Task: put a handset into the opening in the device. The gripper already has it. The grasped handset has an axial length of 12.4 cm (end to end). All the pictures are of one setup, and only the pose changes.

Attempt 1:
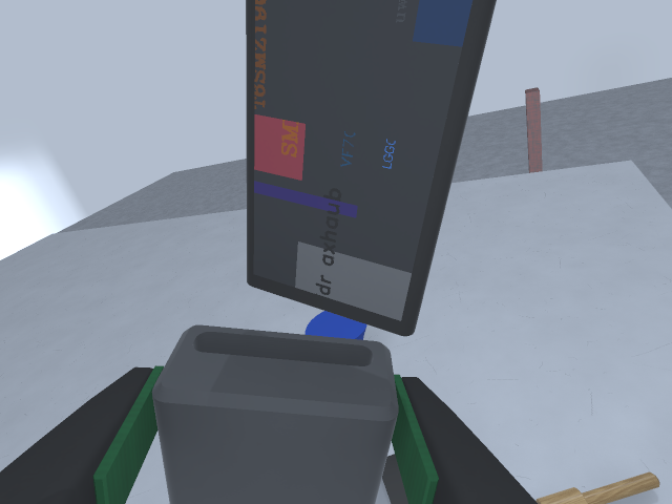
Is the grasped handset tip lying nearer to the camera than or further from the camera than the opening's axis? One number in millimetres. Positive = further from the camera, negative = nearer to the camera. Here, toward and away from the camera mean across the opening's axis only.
2.9
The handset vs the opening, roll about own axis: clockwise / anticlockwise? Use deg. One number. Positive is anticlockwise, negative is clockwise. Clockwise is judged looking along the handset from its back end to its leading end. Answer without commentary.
-21
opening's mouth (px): (284, 348)
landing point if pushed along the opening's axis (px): (322, 344)
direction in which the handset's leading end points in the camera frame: [-0.10, 0.88, 0.47]

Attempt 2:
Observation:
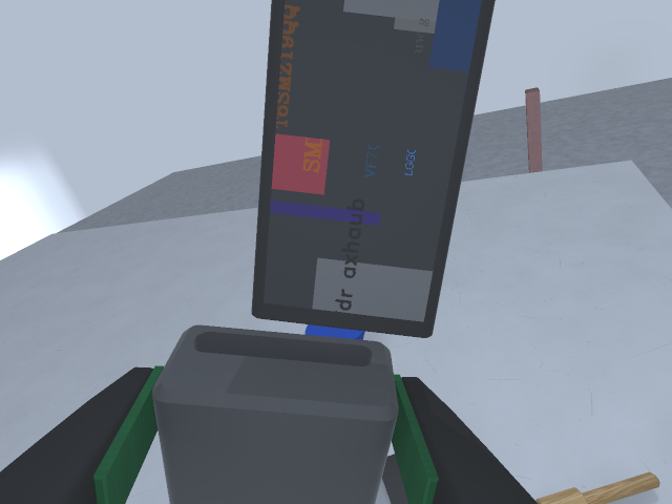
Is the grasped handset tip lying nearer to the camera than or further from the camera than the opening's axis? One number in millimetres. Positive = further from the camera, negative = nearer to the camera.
-0.3
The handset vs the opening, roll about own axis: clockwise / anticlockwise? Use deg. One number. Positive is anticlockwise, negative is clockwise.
-2
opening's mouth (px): (284, 348)
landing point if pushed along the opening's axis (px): (337, 353)
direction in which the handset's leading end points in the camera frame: [-0.11, 0.96, 0.25]

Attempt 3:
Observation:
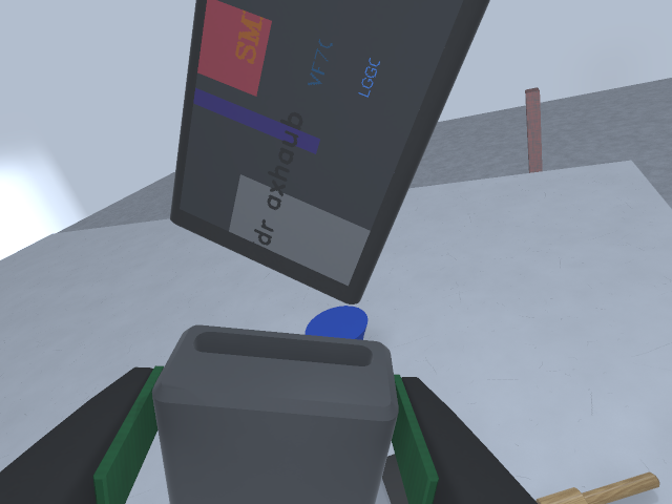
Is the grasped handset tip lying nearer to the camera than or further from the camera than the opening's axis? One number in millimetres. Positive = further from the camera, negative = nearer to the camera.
-4.9
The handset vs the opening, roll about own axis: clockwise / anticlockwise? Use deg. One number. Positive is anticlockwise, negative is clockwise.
-17
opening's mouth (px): (284, 348)
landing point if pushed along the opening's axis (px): (261, 360)
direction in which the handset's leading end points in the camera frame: [-0.30, 0.82, 0.48]
